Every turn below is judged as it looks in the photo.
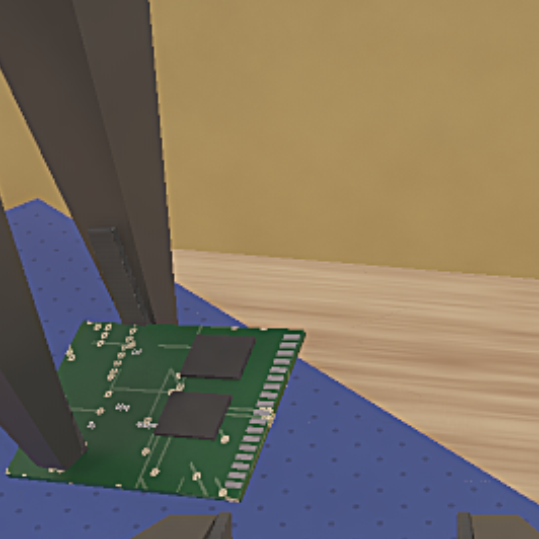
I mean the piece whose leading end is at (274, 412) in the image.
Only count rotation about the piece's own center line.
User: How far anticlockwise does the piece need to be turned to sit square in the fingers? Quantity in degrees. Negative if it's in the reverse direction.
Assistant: -22

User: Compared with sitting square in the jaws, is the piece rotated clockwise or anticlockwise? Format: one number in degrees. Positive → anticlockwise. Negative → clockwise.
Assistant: 22
